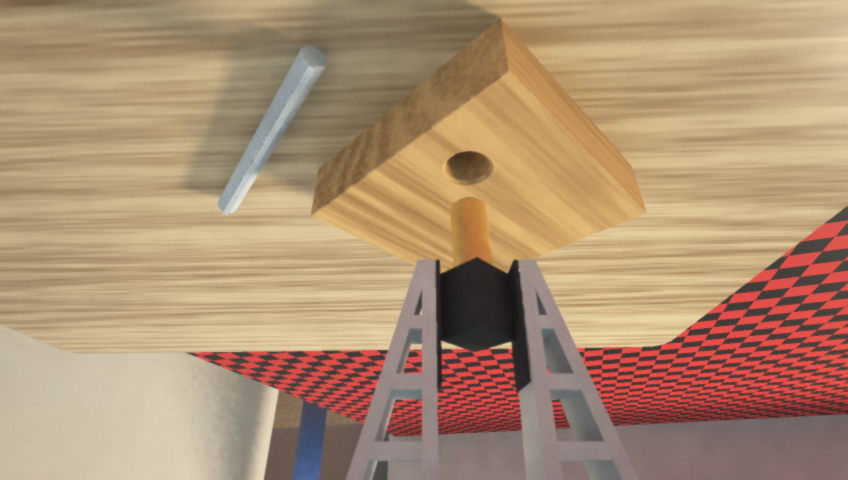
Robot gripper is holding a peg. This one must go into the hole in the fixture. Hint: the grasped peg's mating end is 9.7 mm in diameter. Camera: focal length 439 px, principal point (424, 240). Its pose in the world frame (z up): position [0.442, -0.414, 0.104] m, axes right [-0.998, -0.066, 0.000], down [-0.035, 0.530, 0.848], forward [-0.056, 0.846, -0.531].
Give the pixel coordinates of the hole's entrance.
(467, 169)
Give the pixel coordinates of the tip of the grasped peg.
(467, 204)
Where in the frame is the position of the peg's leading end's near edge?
(467, 196)
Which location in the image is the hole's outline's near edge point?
(466, 153)
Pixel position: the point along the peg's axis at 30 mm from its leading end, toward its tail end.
(476, 308)
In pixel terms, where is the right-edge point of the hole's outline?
(489, 167)
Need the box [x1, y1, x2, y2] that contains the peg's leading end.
[454, 196, 481, 212]
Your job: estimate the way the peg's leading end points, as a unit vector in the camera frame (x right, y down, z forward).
[-0.01, -0.85, 0.53]
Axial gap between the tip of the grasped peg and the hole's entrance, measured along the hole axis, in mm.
12.7 mm
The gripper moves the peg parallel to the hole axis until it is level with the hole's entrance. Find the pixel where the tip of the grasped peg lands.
(465, 169)
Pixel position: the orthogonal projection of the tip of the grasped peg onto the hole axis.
(469, 204)
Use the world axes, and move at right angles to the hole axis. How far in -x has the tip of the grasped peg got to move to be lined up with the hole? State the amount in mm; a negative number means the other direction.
0.5
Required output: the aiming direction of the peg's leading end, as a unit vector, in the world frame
[0.01, 0.00, -1.00]
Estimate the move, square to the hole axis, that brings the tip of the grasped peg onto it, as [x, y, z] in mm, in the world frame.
[-0.5, 0.0, 0.0]
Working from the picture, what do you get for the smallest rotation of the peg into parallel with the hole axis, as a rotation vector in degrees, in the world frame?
[0, 1, 0]
